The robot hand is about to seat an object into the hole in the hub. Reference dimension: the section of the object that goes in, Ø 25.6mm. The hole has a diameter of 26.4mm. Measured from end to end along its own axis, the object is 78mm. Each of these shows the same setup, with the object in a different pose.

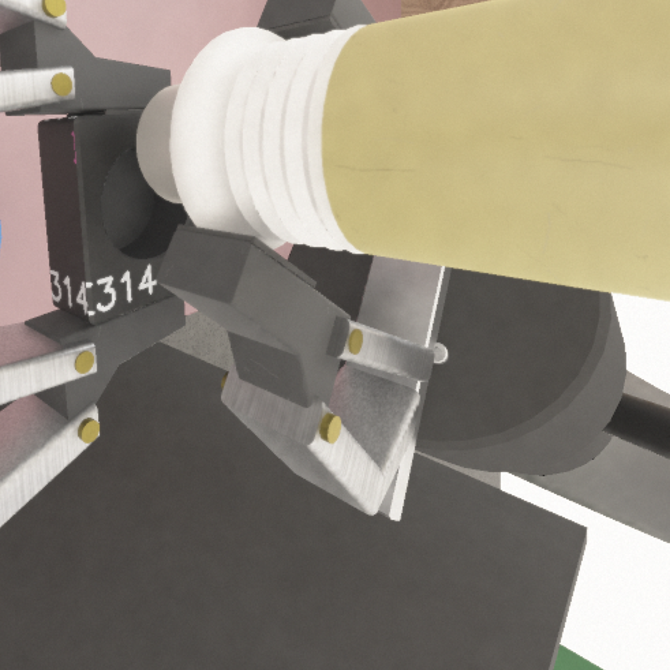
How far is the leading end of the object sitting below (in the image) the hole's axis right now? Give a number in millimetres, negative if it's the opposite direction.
-13
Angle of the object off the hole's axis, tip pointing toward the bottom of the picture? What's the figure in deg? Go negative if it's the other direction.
0
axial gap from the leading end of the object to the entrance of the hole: 8 mm

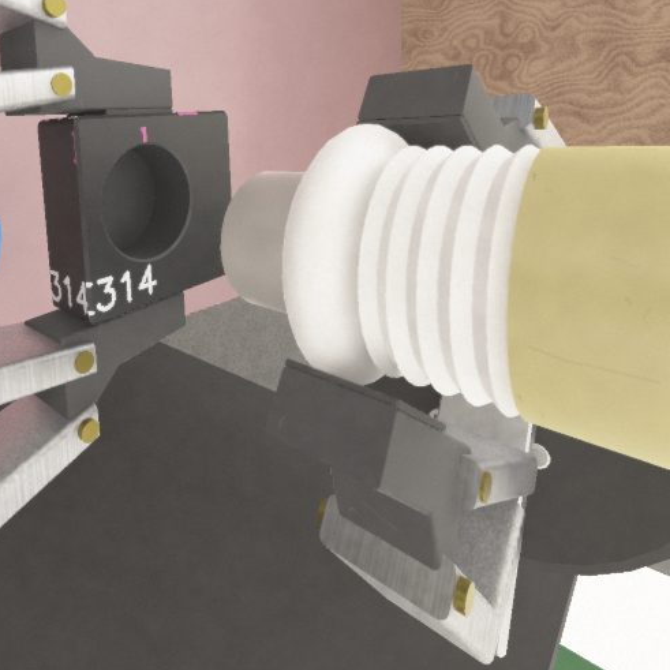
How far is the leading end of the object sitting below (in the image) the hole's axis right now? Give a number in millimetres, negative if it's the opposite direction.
4
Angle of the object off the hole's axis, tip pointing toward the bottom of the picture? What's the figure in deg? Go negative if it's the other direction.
0
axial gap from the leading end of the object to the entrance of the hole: 28 mm

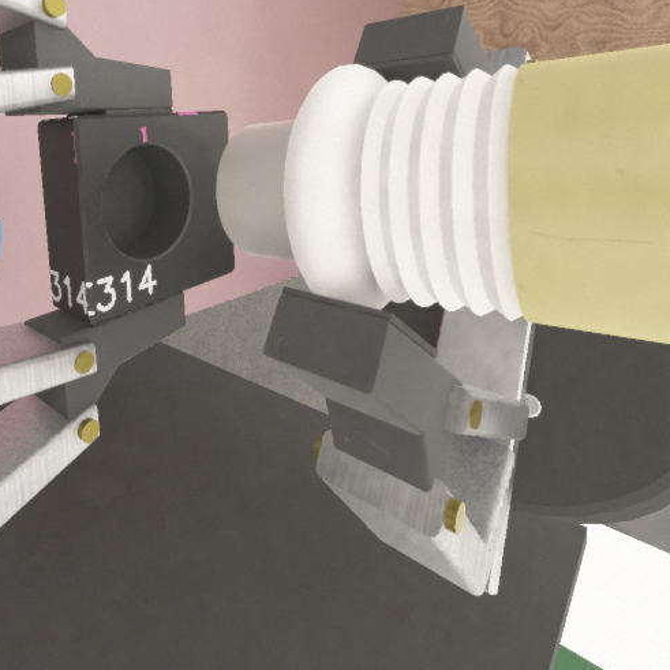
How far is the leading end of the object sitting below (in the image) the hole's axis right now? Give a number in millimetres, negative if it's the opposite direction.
-5
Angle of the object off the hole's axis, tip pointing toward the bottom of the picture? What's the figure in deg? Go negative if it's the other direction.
3
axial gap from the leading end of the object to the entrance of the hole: 25 mm

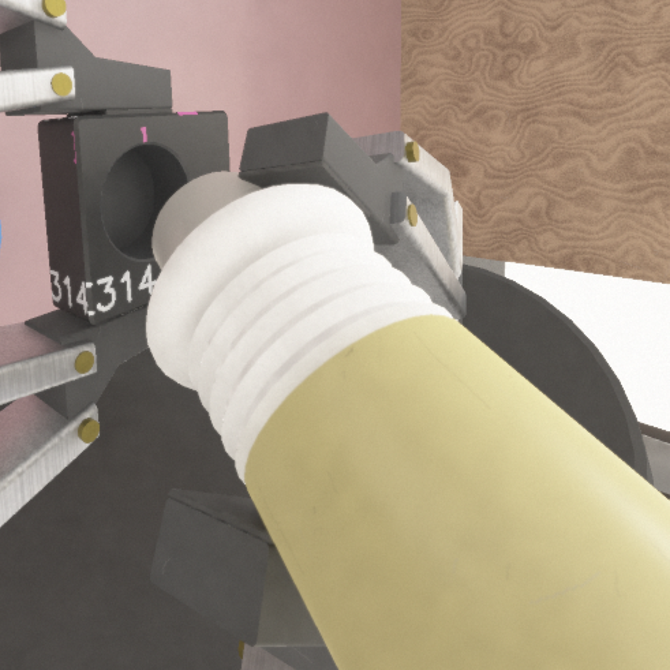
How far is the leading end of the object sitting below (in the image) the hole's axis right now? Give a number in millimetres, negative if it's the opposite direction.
3
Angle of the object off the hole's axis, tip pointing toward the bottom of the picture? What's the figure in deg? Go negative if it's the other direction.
-29
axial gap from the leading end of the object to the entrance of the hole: 18 mm

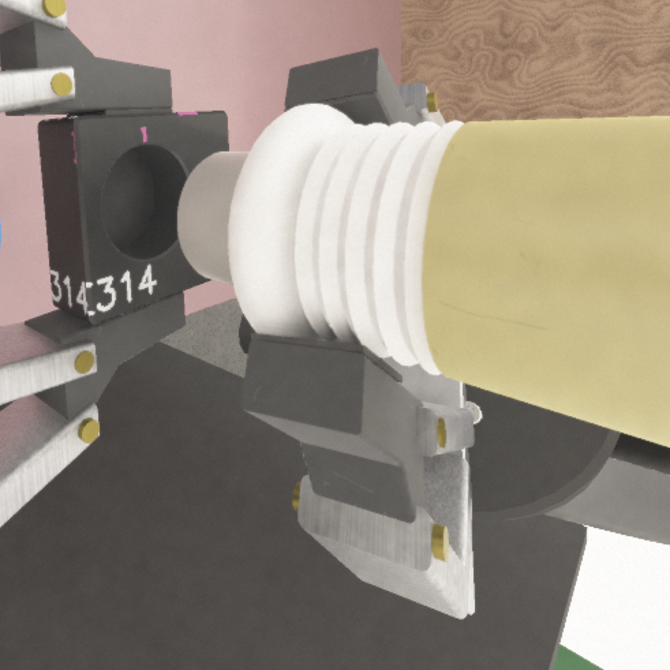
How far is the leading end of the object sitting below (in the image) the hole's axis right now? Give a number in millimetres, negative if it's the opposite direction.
1
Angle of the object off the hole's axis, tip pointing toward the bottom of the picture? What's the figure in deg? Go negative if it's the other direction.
0
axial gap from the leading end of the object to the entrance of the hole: 20 mm

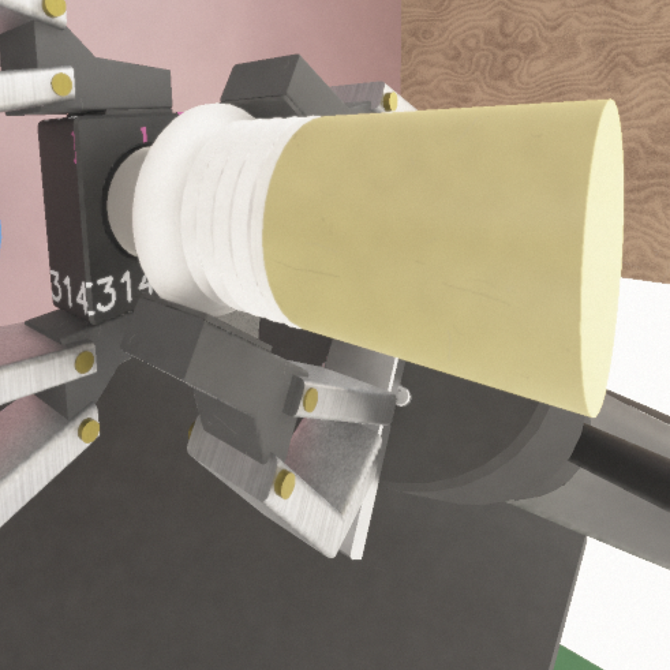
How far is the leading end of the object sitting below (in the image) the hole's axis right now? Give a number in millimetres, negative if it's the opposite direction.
0
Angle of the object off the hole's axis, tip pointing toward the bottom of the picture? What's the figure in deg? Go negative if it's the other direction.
0
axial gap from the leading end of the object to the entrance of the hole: 0 mm

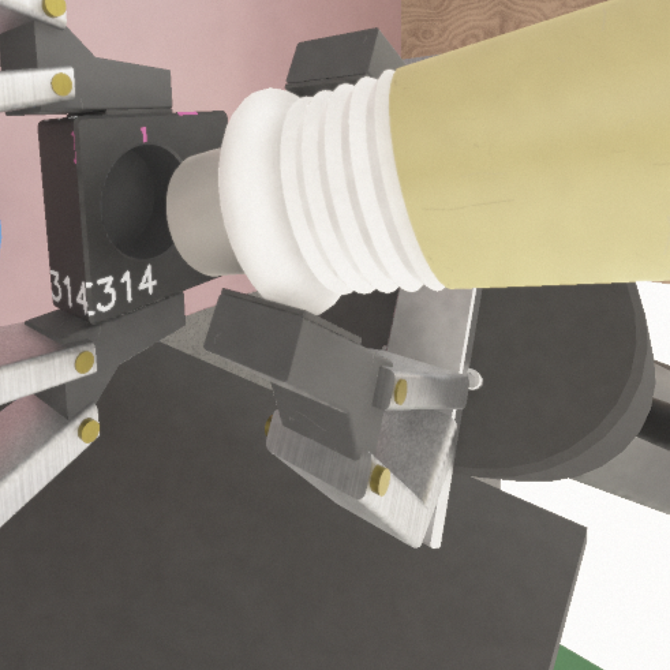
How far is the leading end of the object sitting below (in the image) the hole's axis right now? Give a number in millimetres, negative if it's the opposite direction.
1
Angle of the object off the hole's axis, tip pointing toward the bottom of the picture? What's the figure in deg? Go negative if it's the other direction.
14
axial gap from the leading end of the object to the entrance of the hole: 14 mm

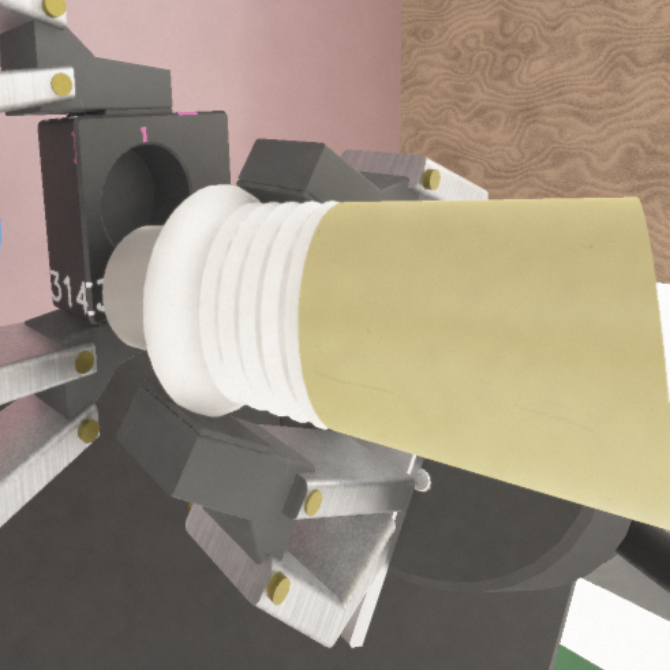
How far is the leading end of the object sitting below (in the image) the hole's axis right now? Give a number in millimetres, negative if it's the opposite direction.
18
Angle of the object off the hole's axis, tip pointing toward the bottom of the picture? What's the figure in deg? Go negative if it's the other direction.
7
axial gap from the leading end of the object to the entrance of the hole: 5 mm
